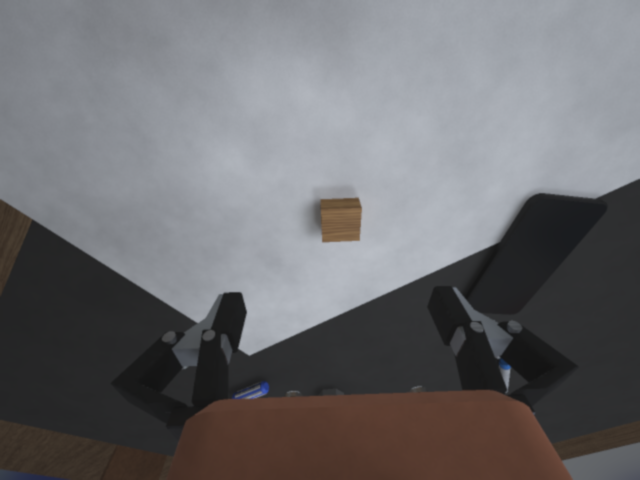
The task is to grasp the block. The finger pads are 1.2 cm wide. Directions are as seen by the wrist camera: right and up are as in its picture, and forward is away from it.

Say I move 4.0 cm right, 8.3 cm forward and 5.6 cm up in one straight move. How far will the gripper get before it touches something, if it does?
All the way
